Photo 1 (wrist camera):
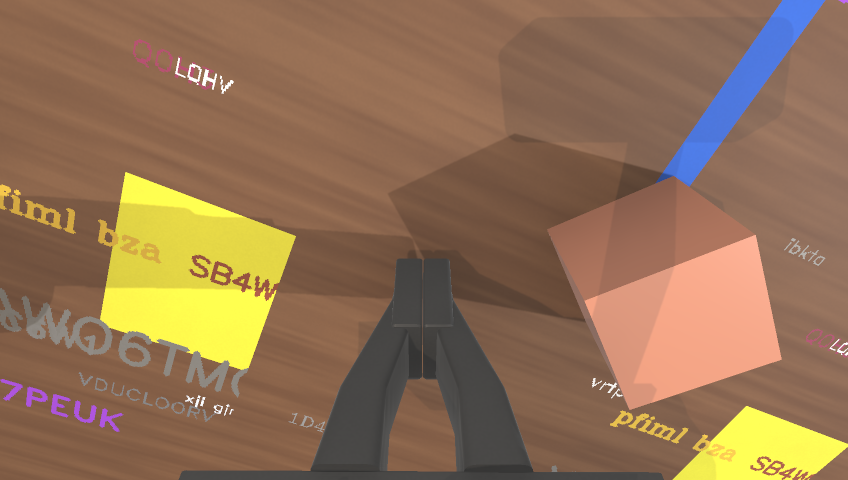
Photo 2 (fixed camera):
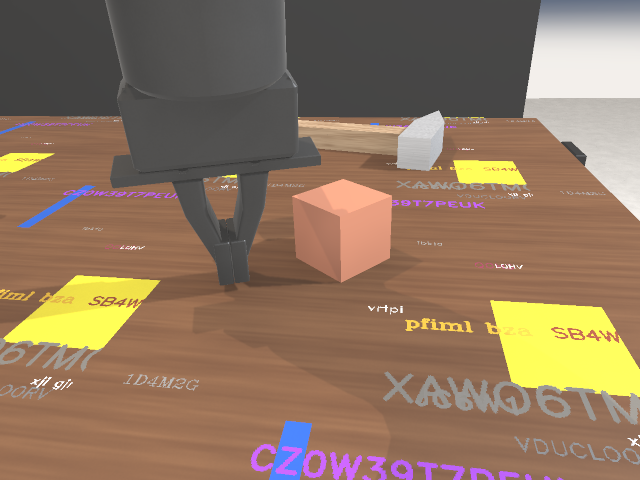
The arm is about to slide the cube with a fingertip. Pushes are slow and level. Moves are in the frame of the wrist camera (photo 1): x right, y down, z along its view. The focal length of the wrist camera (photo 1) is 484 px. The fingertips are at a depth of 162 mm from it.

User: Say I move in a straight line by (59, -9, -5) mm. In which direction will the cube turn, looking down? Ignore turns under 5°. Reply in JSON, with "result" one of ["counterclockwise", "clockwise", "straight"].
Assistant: {"result": "clockwise"}

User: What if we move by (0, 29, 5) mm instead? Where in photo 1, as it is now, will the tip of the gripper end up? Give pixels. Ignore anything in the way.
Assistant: (422, 368)
